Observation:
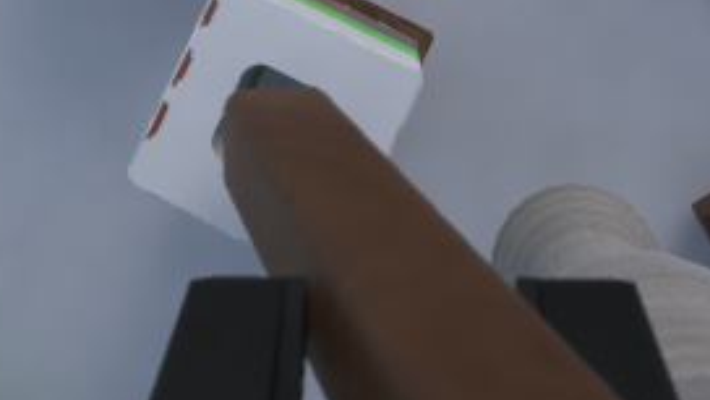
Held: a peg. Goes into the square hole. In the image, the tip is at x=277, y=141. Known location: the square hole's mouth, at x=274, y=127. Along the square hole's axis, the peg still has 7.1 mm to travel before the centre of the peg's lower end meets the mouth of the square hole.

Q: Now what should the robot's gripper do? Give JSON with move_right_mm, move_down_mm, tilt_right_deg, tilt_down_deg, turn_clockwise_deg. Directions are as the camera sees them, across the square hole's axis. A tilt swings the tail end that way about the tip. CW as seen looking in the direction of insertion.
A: {"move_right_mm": -1.0, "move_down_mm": -0.5, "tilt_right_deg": -16, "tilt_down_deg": -7, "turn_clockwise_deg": 26}
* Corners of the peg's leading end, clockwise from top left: x=223, y=90, x=330, y=85, x=330, y=191, x=223, y=198
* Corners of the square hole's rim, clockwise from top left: x=250, y=56, x=344, y=103, x=298, y=199, x=204, y=152
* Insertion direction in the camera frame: [0.05, 0.07, 1.00]
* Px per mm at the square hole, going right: 9.2
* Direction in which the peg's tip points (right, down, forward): [-0.22, -0.05, 0.97]
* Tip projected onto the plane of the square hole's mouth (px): x=283, y=132
